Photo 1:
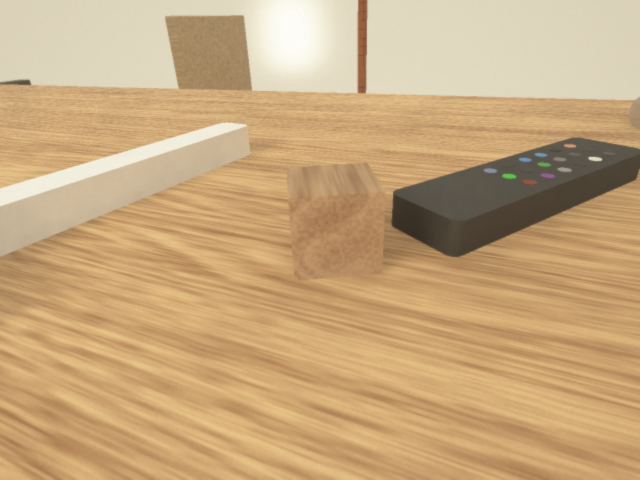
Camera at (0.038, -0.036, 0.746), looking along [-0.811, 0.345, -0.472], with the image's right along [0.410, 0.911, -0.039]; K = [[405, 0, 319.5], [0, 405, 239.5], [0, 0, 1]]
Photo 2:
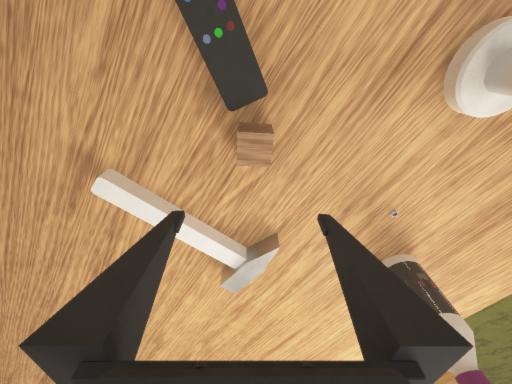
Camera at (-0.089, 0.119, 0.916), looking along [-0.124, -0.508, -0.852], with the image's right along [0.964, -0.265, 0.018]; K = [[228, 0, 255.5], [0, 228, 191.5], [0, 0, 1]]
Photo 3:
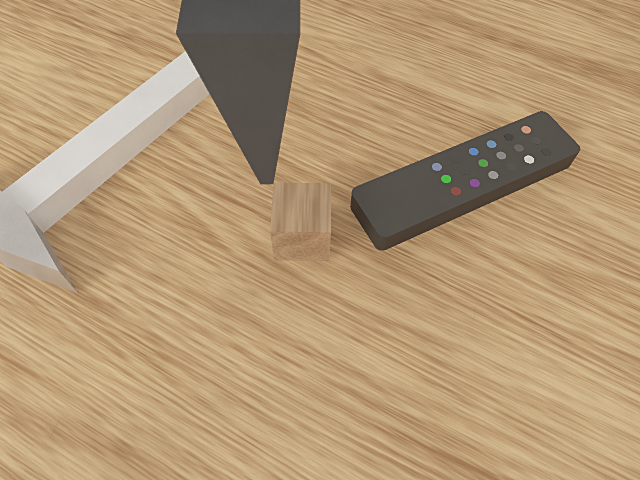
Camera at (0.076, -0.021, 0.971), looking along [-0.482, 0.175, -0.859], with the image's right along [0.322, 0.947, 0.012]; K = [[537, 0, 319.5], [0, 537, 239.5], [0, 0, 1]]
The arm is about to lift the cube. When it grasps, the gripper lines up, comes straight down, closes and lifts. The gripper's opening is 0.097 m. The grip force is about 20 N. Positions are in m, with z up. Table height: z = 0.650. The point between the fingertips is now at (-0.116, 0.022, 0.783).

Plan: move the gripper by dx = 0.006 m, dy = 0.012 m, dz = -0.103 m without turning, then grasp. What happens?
It's held firmly, and lifts cleanly.
